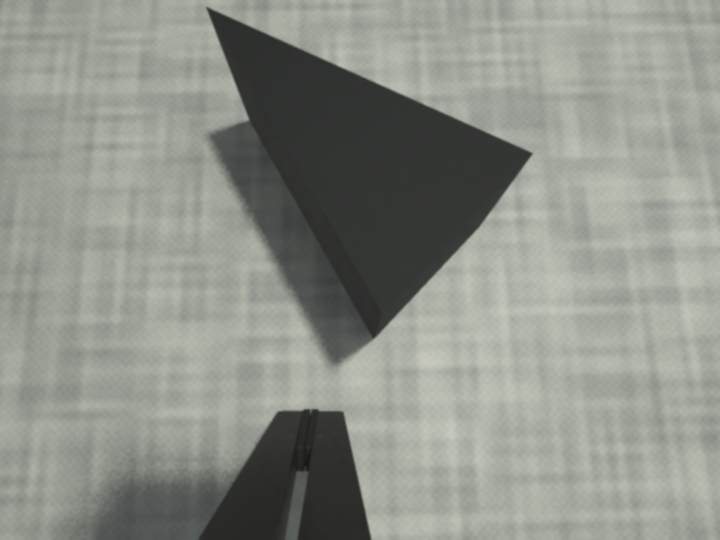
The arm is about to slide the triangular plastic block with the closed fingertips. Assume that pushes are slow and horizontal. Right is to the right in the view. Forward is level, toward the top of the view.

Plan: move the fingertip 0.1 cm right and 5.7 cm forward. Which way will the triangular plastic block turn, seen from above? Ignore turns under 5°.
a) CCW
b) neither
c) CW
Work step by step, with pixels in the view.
The push goes from (311, 419) to (320, 184).
In the view, it goes mostly up.
The center of mass is at (367, 195). Projected to the push's height, it's at (366, 220).
The push's line passes left of the center of mass.
Pushing up, left of the center of mass, turns it clockwise.
Answer: c

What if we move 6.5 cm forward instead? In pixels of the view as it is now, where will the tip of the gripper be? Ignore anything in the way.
(316, 155)

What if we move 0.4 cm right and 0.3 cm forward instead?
(329, 407)

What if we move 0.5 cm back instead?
(310, 444)
